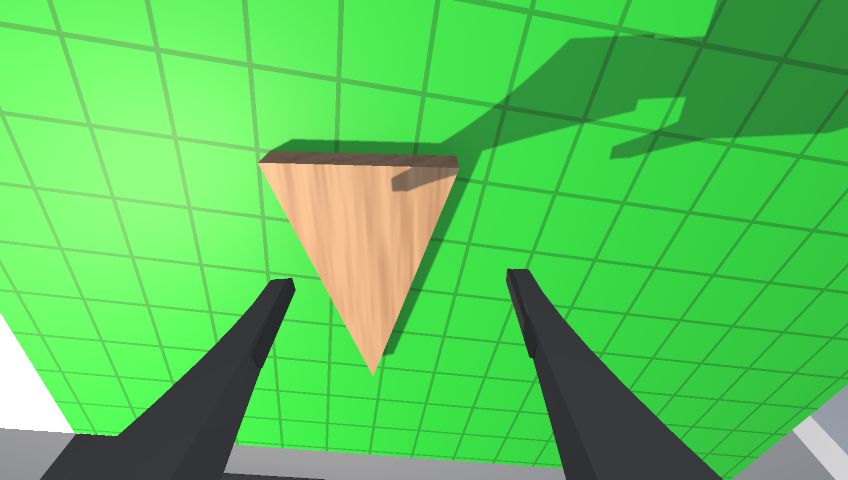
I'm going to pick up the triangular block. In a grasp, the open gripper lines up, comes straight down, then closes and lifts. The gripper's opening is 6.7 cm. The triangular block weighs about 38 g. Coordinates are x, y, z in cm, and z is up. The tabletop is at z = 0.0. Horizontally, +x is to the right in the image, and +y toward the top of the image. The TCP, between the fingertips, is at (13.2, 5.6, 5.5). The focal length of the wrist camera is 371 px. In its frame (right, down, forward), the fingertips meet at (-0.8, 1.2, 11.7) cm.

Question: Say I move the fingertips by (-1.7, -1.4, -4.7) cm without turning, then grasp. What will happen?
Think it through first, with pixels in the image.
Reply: Open fingertips: (291, 240) and (441, 234)
Their height above the table: 0.8 cm
Way in: clear.
The fingers overlap it by 0.5 cm from their tips.
Width at the pads: 5.5 cm
Once gripped, the pads press on it about 15° from head-on.
Weight: about 38 g
Center of mass: (367, 246), 0.6 cm horizontally from the middle of where it's gripped
The pads can hold that.
Answer: It's held firmly, and lifts cleanly.

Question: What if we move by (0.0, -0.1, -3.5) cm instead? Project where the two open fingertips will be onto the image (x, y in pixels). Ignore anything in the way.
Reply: (320, 229) and (488, 222)

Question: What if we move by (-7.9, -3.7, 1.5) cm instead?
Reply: (65, 398) and (263, 391)

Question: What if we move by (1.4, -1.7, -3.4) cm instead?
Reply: (359, 264) and (519, 257)

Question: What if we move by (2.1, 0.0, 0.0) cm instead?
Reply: (359, 283) and (571, 274)

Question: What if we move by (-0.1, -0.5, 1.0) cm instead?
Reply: (285, 319) and (507, 310)

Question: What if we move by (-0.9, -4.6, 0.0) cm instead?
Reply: (292, 376) and (467, 370)

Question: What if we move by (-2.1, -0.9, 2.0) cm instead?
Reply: (206, 354) and (443, 345)

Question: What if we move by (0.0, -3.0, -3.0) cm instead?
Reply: (327, 294) and (483, 287)
